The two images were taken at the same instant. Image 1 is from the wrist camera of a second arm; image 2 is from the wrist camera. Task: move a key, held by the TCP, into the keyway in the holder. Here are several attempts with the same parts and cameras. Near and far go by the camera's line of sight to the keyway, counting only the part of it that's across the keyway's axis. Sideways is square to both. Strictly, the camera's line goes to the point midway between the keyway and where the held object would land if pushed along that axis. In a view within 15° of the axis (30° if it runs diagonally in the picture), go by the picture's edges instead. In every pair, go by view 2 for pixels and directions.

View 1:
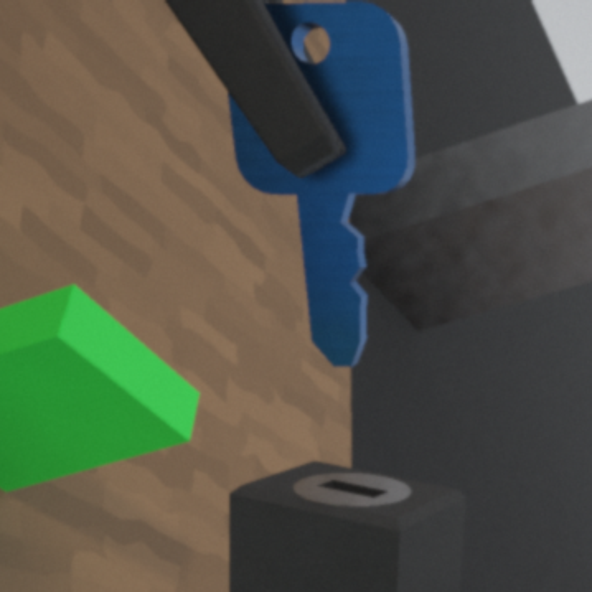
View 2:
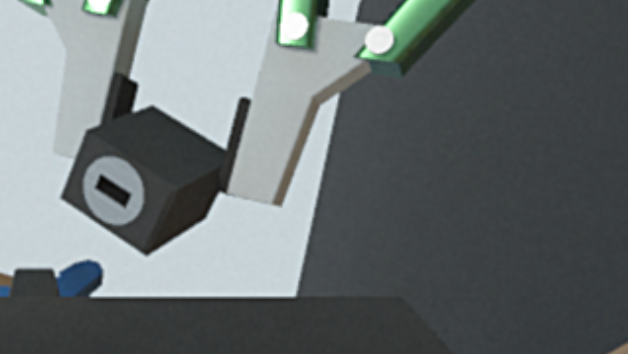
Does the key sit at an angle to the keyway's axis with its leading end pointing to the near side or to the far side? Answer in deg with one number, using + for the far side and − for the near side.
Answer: +6
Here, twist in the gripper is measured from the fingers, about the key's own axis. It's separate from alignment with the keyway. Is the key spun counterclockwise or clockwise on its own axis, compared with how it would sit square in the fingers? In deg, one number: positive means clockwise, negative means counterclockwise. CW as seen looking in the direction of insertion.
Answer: +5
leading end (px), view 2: (92, 267)
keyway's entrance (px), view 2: (113, 191)

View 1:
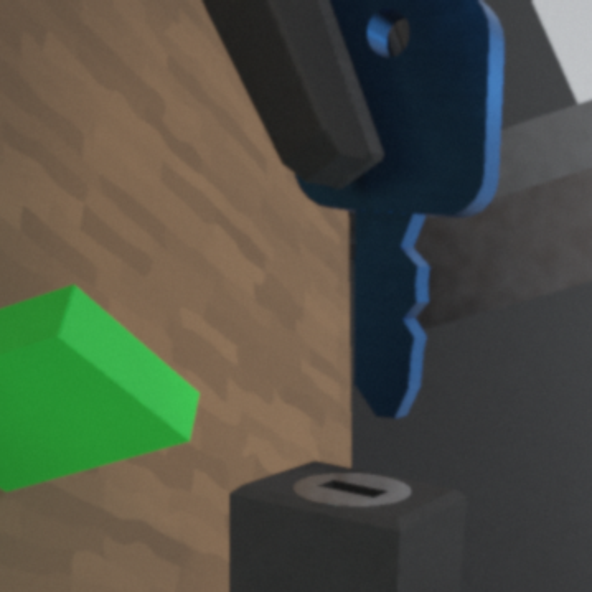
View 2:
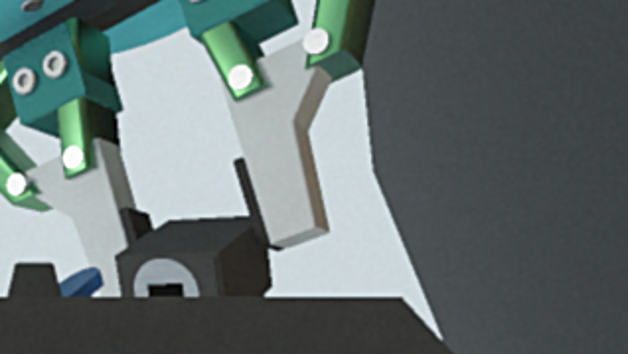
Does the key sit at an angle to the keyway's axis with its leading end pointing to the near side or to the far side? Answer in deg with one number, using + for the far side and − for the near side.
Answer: +2
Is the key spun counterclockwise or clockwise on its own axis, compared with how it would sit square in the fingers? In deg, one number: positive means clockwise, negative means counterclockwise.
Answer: -17
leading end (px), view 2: (92, 274)
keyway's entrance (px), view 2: (165, 291)
